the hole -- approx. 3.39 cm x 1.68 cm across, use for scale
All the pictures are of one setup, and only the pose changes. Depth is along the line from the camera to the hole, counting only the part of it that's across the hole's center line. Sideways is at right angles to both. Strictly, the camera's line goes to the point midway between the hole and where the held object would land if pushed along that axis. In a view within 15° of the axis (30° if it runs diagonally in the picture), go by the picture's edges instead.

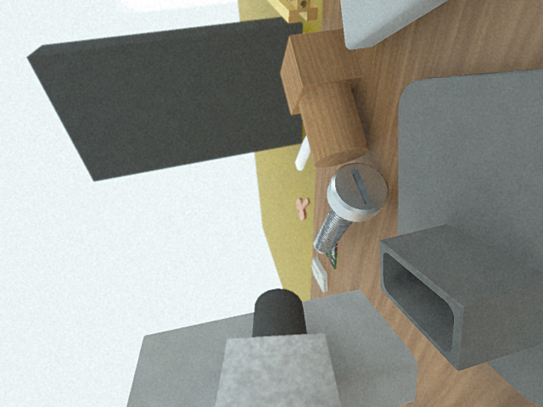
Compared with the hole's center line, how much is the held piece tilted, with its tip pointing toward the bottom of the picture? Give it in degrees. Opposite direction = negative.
2
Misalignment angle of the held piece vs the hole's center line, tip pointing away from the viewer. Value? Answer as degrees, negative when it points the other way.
2
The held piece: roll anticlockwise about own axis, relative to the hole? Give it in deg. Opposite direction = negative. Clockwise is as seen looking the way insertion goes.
0
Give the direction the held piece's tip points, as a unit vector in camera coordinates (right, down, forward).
[0.97, -0.15, 0.17]
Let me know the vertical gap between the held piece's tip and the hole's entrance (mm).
13.7 mm

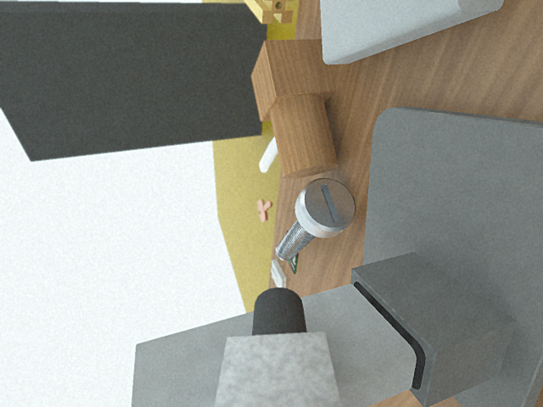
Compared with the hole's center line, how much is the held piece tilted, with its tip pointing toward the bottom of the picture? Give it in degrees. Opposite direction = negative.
0
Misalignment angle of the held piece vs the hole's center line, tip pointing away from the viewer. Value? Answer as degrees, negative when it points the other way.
0
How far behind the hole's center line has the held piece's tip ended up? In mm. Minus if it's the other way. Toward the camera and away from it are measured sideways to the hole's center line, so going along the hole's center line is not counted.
-0.5
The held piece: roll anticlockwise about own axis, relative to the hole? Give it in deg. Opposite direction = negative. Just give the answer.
0
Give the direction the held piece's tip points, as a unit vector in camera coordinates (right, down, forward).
[0.94, -0.17, 0.28]
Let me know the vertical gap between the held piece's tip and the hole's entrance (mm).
2.6 mm

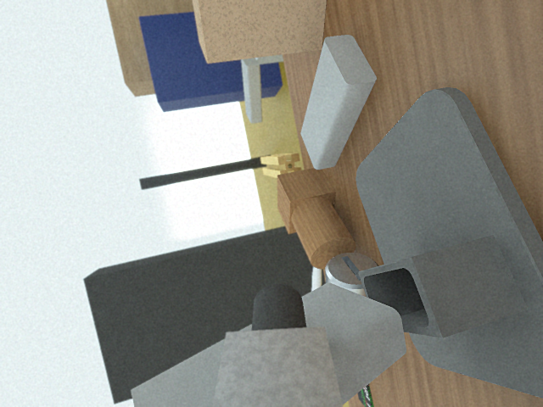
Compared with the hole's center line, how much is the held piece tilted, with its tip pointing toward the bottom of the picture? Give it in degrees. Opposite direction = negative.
-12
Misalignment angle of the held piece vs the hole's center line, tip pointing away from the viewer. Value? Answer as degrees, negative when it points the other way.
14
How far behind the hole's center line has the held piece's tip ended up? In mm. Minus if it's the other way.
5.8
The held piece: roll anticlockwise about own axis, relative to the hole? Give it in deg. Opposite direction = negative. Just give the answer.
-26
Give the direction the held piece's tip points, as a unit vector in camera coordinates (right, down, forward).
[0.83, -0.29, 0.48]
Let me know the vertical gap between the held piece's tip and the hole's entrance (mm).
9.3 mm

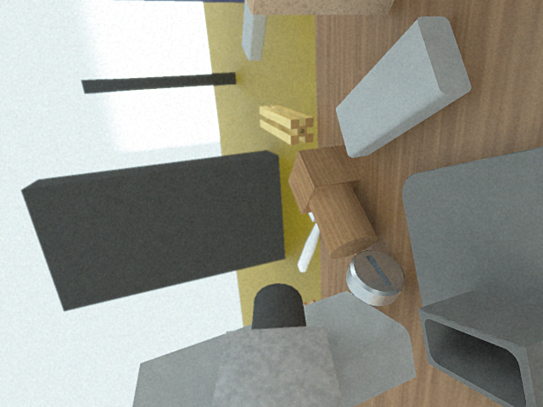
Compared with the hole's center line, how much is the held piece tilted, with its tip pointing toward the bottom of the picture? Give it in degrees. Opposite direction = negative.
-3
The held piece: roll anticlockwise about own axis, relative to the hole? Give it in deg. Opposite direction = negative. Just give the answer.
-7
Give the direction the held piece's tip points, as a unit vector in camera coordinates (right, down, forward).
[0.93, -0.22, 0.28]
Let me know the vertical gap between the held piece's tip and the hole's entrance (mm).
27.6 mm

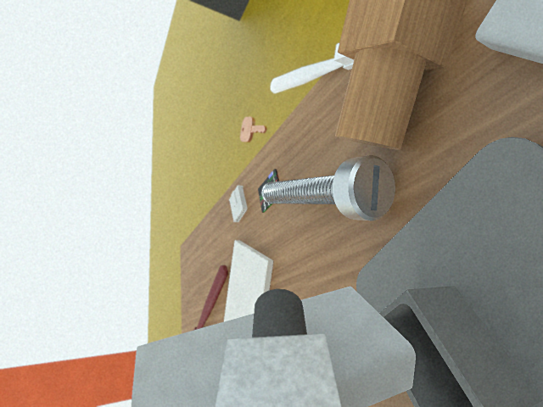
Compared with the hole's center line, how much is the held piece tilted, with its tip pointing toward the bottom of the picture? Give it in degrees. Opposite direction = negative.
-6
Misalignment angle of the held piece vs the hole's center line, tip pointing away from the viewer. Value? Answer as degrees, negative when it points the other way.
-19
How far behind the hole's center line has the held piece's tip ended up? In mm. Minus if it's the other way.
2.1
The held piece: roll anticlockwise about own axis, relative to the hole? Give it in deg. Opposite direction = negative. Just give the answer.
28
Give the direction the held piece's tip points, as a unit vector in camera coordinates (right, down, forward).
[0.94, -0.17, 0.28]
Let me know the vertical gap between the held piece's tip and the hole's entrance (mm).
11.8 mm

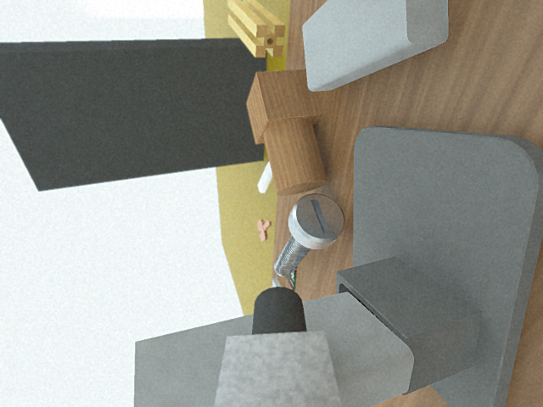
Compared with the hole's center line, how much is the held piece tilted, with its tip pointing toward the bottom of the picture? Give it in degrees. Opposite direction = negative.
1
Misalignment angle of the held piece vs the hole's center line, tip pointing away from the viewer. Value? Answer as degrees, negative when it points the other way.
6
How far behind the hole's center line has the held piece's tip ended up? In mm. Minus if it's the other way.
-5.4
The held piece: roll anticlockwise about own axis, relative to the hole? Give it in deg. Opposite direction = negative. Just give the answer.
-1
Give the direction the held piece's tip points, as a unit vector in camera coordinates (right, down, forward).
[0.93, -0.09, 0.36]
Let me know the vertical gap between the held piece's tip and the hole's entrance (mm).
1.7 mm

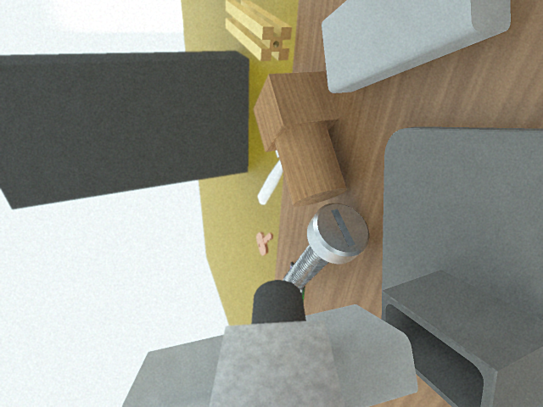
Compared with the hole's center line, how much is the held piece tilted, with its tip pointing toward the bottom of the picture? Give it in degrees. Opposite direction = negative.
7
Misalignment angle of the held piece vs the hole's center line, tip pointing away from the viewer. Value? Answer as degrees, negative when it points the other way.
-6
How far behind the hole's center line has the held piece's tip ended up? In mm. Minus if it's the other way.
2.7
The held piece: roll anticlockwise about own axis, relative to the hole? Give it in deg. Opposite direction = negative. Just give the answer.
18
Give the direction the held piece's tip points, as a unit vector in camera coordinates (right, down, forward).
[0.97, -0.15, 0.19]
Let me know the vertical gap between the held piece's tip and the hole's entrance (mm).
10.2 mm

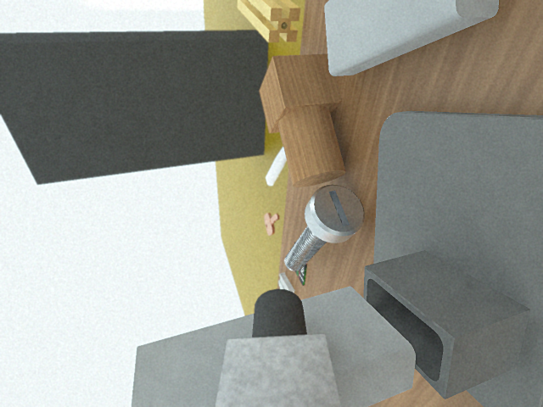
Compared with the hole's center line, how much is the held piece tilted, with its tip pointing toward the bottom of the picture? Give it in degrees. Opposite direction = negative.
0
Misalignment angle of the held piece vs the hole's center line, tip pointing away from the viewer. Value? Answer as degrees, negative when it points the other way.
0
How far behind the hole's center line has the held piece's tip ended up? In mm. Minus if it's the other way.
0.0
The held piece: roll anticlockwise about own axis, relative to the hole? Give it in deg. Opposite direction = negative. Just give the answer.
0
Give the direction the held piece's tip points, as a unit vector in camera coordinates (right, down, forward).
[0.94, -0.17, 0.28]
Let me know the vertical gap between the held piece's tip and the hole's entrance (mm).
8.5 mm
